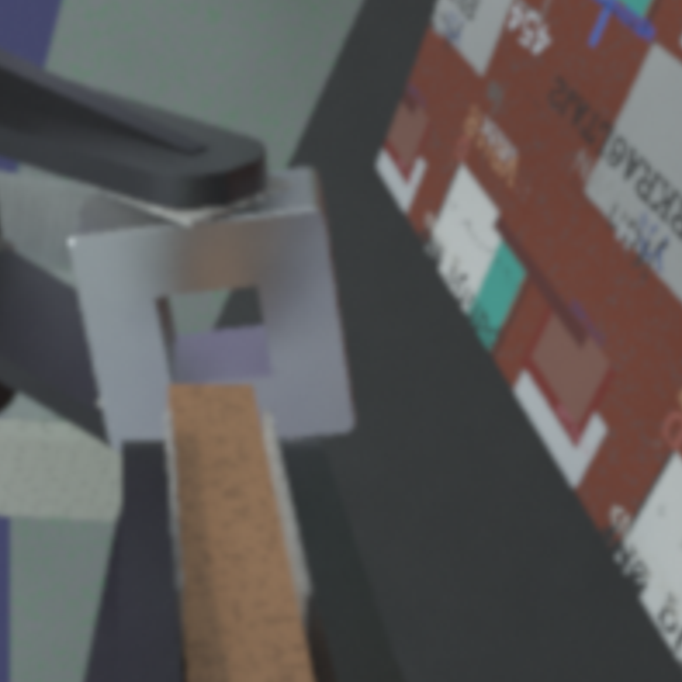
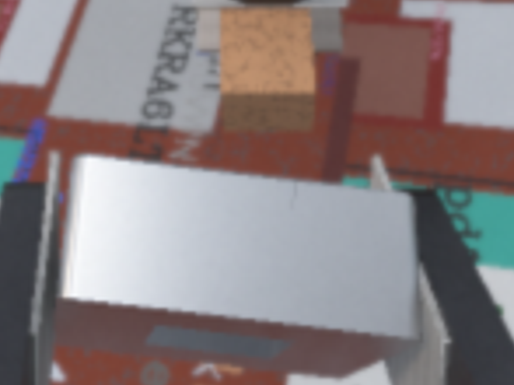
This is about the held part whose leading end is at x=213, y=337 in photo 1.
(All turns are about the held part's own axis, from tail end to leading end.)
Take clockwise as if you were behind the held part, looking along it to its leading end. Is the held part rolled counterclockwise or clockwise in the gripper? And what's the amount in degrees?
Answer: 4 degrees clockwise

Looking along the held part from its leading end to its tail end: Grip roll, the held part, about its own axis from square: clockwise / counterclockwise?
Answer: Counterclockwise

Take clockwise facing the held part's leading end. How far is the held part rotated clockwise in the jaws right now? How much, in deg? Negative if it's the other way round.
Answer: -4
